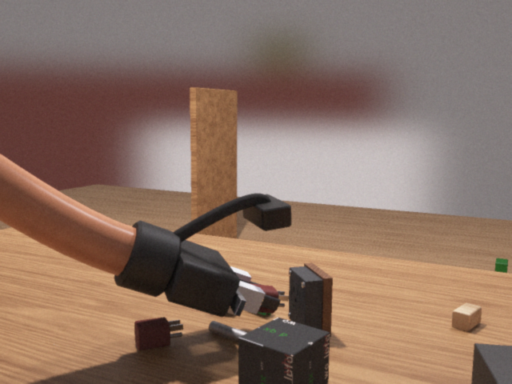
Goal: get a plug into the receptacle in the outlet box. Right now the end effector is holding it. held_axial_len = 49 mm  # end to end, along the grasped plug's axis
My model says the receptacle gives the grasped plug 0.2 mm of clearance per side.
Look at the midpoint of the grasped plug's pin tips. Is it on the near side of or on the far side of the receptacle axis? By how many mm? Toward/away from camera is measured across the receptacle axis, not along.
Can't tell exactly from this view: probably between 3.0 mm to the near side and 12.0 mm to the far side. A closer look or another angle would help.
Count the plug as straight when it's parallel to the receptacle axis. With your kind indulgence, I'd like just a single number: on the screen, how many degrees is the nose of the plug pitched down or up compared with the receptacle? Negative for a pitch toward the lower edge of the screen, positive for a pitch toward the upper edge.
-9°
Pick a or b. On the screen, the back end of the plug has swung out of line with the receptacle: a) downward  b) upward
b
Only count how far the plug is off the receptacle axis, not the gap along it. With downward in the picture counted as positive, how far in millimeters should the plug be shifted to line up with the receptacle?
-4.9 mm
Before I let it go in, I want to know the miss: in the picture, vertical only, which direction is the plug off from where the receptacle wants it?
Down
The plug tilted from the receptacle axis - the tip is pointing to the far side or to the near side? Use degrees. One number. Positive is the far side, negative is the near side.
+8
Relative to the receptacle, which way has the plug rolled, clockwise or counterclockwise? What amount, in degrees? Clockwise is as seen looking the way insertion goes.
Unclear from this view: probably between 30 degrees clockwise and 2 degrees counterclockwise. A closer look or another angle would help.
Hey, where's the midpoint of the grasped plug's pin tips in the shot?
[285, 300]
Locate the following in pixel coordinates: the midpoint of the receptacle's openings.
[295, 295]
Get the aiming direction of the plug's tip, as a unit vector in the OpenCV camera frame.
[0.92, 0.15, 0.36]
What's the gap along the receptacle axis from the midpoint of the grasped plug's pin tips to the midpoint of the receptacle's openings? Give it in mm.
12.2 mm
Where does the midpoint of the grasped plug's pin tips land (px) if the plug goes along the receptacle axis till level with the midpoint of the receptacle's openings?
[295, 299]
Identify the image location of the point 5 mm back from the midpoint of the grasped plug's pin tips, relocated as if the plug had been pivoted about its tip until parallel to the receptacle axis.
[281, 300]
